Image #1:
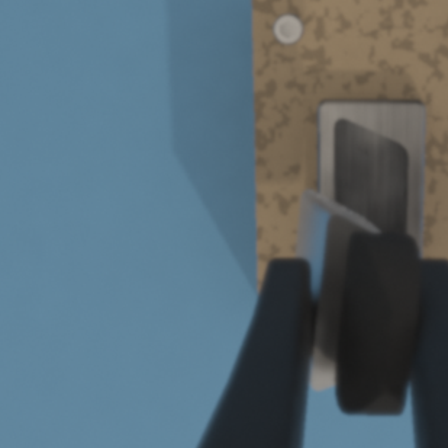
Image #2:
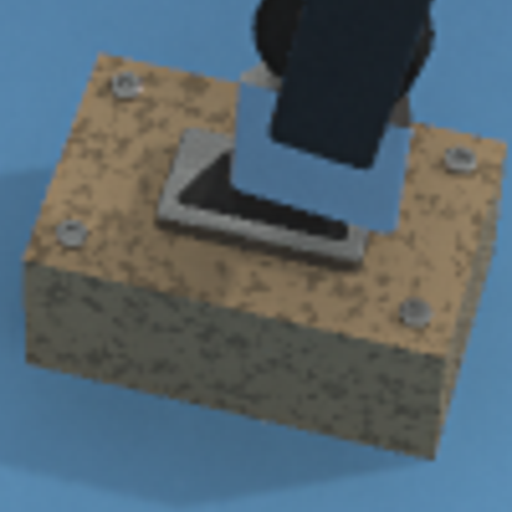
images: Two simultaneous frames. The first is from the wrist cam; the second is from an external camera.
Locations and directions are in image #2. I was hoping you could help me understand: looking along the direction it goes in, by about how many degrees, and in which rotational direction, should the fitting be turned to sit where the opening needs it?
5.9° counterclockwise
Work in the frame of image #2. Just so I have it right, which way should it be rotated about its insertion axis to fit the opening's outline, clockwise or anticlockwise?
Anticlockwise
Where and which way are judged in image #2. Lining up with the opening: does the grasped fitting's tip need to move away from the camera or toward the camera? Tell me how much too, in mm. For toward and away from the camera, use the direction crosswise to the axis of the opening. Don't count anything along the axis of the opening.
away, 8 mm
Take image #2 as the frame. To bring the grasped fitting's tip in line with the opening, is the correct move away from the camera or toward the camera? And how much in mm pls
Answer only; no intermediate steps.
away, 8 mm
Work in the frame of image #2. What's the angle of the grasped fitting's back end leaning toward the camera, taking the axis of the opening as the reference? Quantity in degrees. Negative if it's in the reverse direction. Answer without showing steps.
-13.6
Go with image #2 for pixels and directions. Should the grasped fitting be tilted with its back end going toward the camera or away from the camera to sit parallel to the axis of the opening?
toward
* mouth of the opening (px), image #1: (370, 197)
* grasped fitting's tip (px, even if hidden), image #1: (329, 270)
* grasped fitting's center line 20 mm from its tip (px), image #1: (362, 309)
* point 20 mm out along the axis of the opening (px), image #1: (371, 226)
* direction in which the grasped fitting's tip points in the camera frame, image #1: [-0.21, -0.28, 0.94]
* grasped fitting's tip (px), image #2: (323, 189)
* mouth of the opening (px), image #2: (270, 191)
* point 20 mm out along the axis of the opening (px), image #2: (274, 101)
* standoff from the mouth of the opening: 11 mm
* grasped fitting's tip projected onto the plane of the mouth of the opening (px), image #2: (320, 238)
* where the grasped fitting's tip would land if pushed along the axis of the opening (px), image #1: (331, 251)
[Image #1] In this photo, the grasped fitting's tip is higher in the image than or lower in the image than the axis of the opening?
lower
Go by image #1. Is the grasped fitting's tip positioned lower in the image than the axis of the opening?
yes
